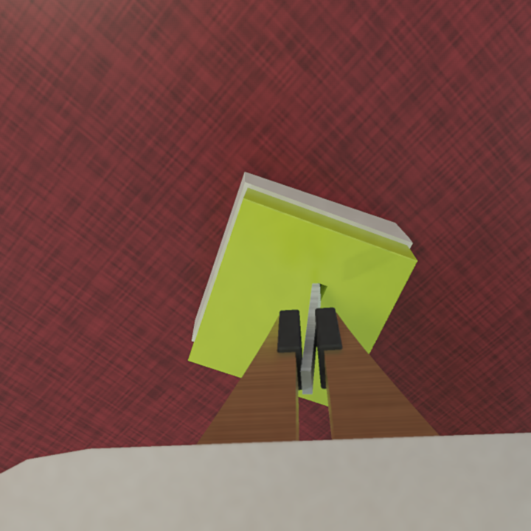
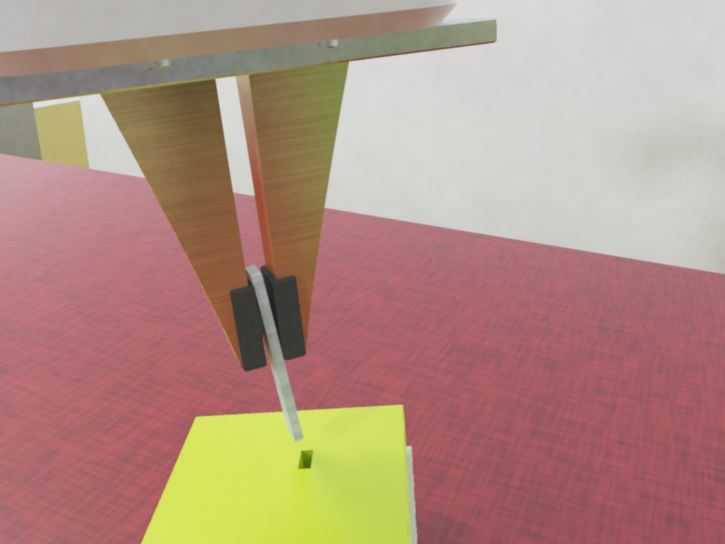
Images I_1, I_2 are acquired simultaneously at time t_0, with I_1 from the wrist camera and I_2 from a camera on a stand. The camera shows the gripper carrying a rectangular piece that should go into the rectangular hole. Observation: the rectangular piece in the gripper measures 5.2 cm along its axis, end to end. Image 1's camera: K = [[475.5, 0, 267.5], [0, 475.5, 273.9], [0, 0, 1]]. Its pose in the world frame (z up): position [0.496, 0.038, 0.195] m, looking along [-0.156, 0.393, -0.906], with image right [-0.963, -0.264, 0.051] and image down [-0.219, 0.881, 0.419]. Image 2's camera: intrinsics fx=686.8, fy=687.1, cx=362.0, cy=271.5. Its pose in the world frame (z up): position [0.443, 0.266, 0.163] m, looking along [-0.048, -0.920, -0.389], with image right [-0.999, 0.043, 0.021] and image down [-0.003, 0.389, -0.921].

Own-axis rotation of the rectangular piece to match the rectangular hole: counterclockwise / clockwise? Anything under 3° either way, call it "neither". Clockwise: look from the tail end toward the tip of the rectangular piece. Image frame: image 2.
Clockwise
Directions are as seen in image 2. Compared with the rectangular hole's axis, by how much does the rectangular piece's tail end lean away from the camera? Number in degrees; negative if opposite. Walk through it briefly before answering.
If it were straight, the rectangular piece would be seen about 55° from end-on
It's seen about 53° from end-on
Its tail end leans 55 - 53 = 2° toward the camera, so its tip points away from the camera
=> -2
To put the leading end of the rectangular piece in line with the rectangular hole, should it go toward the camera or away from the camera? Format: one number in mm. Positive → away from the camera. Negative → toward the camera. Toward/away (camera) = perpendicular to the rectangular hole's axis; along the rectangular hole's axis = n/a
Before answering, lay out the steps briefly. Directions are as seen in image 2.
Image 2: tip at (295, 433), rectangular hole at (305, 459)
Image 1: tip at (316, 292), rectangular hole at (318, 294)
Let g be the gap along the axis, d the offset away from image 2's camera, and s the offset to the right in image 2
s ≈ -1.7 mm
In image 2 it looks 7.5 mm out along the axis: 0.8 g + 0.6 d = 7.5
In image 1 it looks -0.5 mm out along the axis: 0.43 g - 0.87 d + 0.25 s = -0.5
Solving: g = 6.8 mm, d = 3.4 mm
=> -3.4
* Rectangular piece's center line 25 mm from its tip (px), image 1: (312, 329)
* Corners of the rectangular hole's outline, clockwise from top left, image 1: (318, 282), (327, 286), (319, 305), (310, 301)
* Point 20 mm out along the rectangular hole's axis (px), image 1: (321, 319)
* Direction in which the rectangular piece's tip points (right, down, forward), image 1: [0.14, -0.41, 0.90]
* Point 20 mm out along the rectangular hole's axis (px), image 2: (296, 399)
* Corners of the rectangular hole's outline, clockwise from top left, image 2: (301, 450), (313, 449), (310, 468), (297, 469)
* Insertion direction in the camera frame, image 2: [0.09, 0.92, 0.38]
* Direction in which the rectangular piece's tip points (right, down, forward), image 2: [0.16, 0.89, 0.44]
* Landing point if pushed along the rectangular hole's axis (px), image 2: (298, 453)
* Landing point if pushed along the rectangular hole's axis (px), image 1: (315, 285)
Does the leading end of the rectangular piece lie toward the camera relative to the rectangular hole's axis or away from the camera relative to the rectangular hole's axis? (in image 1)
Toward
